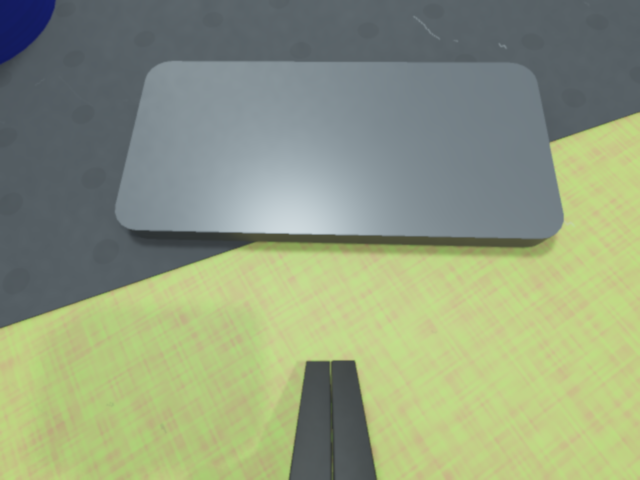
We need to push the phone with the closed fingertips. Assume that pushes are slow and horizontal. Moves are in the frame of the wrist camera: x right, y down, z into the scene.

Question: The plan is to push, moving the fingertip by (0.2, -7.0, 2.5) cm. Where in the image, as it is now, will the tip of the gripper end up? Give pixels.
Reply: (335, 160)

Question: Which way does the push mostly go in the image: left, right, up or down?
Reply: up

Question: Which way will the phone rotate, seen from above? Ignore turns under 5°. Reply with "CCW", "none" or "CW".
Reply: none
